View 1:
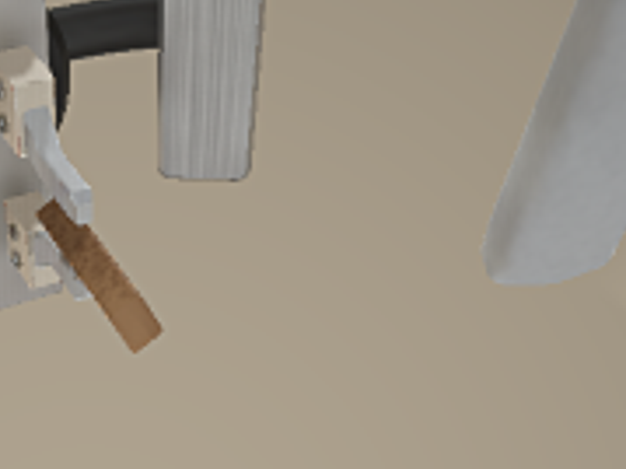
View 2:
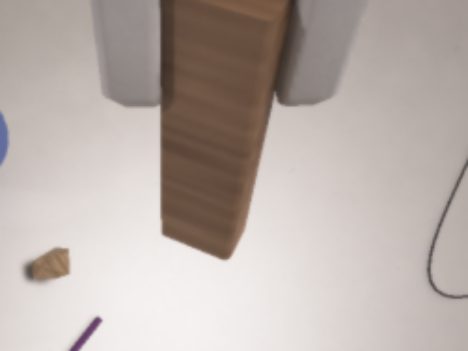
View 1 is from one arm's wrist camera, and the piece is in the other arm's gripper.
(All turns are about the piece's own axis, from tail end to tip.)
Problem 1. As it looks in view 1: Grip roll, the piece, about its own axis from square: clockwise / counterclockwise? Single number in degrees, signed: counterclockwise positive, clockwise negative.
+27
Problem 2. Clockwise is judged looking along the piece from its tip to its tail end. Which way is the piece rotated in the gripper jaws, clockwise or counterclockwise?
counterclockwise
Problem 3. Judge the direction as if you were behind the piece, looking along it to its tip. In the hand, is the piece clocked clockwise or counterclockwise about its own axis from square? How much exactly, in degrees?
clockwise, 27°
